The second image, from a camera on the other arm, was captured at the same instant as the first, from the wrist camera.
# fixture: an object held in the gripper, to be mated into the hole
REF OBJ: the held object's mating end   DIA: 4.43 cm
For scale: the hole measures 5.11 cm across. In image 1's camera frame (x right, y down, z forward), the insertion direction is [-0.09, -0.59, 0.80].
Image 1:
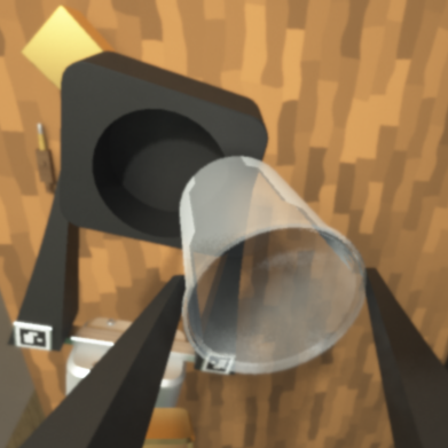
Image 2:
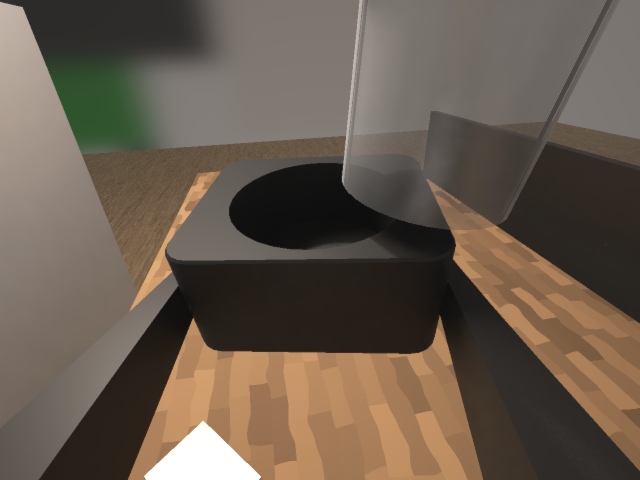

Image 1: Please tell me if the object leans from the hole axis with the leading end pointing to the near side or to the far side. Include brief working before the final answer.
Leading end at (236, 211)
50 mm back along its center line: (268, 284)
If it were straight, that would be at (241, 288)
The difference has a component of 6.1 px to the near side
At about 2.74 px/mm, that's 6.1 / 2.74 = 2.2 mm
Its tail end leans asin(2.2 / 50) = 3° that way, so its leading end points to the far side
Answer: far side
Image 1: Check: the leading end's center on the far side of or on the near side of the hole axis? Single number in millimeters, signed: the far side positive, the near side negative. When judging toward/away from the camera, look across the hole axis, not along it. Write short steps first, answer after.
Image 1: leading end at (236, 211), hole at (163, 180)
Image 2: leading end at (422, 187), hole at (315, 197)
Let g be the gap along the axis, d the offset away from image 1's camera, and s the offset to the right in image 1
s ≈ 29.3 mm
In image 1 it looks 0.9 mm out along the axis: 0.4 g + 0.89 d - 0.22 s = 0.9
In image 2 it looks 0.1 mm out along the axis: 0.88 g - 0.47 d = 0.1
Solving: g = 3.6 mm, d = 6.6 mm
Answer: 6.6
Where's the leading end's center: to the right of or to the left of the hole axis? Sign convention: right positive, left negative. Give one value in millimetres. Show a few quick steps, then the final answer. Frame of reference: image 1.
Leading end at (236, 211), hole at (163, 180)
Gap along the axis ≈ 3.8 mm
Pushed straight in, it lands at (235, 207)
Its miss has a component of 75.3 px right
Scale that way ≈ 2.57 px/mm
Offset = 75.3 / 2.57 = 29.3 mm
Answer: 29.3
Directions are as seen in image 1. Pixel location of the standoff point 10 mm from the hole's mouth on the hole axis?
(159, 190)
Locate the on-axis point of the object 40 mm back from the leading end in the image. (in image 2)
(473, 8)
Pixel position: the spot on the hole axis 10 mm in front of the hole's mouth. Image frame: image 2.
(313, 165)
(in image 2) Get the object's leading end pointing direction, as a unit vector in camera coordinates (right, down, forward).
[-0.09, 0.83, 0.54]
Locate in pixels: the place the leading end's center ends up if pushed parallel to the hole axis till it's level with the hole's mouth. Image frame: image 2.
(420, 199)
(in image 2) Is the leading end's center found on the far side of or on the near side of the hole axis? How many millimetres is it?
near side, 1.4 mm
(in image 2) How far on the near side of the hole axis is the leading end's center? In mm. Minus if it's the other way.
1.4
